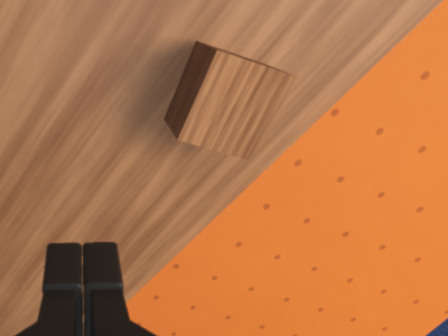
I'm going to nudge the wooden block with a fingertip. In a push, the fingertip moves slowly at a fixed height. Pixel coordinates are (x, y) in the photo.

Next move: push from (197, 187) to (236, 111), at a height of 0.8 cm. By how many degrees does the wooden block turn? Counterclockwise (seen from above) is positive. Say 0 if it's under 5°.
19

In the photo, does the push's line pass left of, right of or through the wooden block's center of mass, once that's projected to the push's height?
Right of it

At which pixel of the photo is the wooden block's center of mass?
(222, 100)
